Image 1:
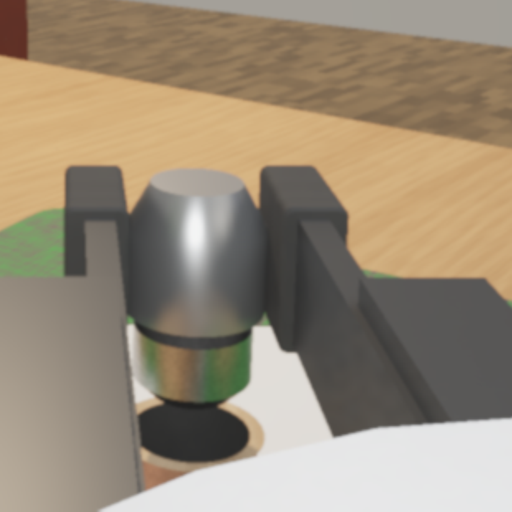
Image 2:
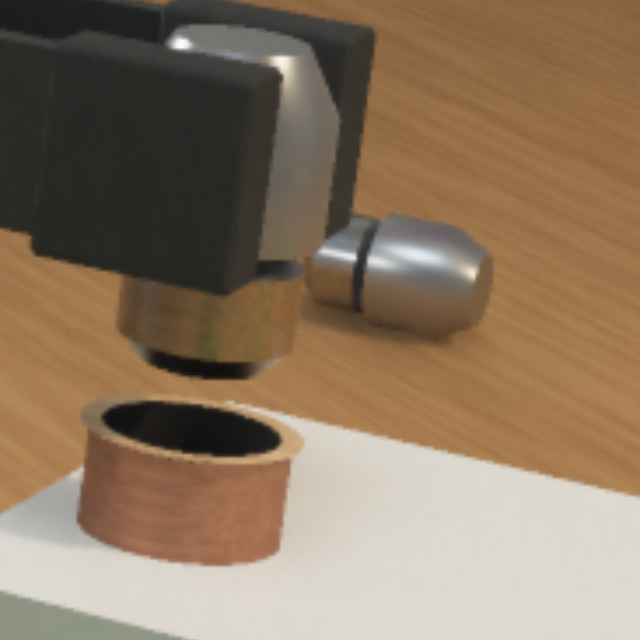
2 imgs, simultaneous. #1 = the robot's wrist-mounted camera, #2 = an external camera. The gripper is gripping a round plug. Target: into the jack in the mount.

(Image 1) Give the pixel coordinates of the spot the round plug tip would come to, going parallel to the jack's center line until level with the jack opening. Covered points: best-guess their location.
(189, 430)

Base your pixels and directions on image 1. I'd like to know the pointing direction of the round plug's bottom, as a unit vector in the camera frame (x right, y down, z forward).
[0.00, 0.98, 0.21]

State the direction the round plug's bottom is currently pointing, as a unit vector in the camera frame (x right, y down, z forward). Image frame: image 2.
[-0.11, 0.97, 0.22]

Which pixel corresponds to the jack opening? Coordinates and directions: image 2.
(192, 428)

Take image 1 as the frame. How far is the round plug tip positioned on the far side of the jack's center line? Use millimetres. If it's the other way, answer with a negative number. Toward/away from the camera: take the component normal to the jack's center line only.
0.0

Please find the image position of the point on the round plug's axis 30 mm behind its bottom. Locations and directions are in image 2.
(237, 80)

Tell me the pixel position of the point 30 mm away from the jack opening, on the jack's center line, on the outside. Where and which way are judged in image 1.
(193, 253)

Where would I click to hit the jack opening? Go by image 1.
(189, 430)

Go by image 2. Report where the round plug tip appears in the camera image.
(201, 361)

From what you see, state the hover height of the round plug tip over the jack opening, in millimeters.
7.3 mm

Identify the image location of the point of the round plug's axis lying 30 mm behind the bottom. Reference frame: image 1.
(196, 208)

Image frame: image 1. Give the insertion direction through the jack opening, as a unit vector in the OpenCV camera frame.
[0.01, 0.98, 0.21]

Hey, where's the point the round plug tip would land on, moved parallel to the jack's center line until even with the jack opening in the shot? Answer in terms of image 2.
(192, 428)

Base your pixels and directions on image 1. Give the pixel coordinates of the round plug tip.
(190, 388)
